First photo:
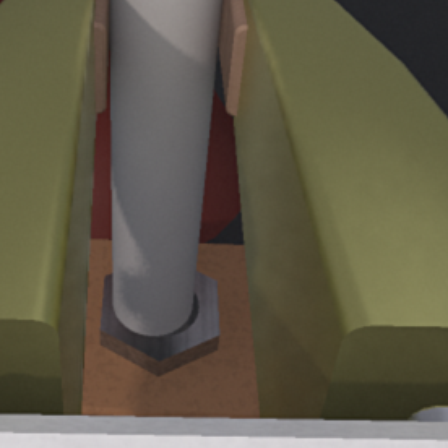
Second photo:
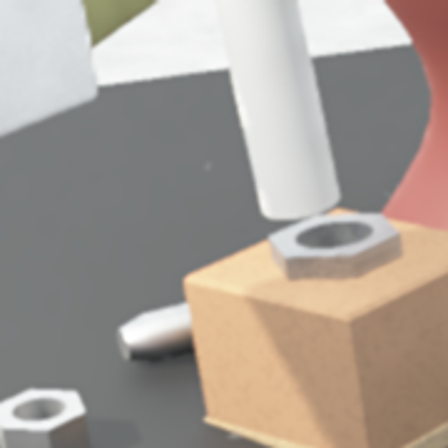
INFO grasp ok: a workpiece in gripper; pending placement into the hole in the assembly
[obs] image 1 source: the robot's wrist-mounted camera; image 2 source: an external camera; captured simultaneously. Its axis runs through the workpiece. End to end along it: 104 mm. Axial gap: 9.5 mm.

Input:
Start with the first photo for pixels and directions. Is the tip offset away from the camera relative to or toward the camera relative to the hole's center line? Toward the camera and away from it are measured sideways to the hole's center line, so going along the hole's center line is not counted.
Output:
toward
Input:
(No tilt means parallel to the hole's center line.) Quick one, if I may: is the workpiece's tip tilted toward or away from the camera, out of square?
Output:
Away
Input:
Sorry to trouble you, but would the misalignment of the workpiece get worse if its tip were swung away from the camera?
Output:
Yes
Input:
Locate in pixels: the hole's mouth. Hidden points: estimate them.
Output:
[160, 304]
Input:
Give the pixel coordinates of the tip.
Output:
[152, 301]
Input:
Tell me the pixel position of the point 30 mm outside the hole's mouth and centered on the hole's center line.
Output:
[165, 214]
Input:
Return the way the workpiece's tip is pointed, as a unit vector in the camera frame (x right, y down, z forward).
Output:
[-0.01, 0.73, 0.68]
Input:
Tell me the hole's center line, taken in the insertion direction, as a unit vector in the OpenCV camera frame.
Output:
[-0.01, 0.78, 0.63]
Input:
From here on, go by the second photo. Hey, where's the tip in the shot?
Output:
[301, 203]
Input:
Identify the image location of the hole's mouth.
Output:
[333, 234]
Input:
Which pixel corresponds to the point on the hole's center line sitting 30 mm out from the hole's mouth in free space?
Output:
[315, 108]
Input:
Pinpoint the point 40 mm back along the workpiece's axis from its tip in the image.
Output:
[263, 33]
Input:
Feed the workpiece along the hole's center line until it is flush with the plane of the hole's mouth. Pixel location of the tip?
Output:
[307, 242]
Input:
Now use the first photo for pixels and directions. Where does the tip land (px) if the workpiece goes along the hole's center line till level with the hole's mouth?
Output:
[151, 327]
